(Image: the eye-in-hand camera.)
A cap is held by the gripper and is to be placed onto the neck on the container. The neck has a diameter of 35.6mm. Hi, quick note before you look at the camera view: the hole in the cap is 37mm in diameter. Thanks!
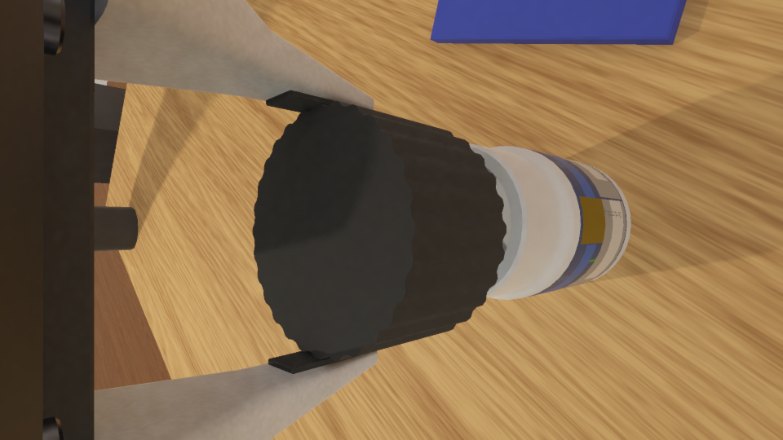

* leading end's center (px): (413, 230)
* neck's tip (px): (452, 222)
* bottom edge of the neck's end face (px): (452, 298)
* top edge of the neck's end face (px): (452, 146)
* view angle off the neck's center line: 37°
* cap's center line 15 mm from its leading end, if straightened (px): (357, 231)
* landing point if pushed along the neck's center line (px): (452, 230)
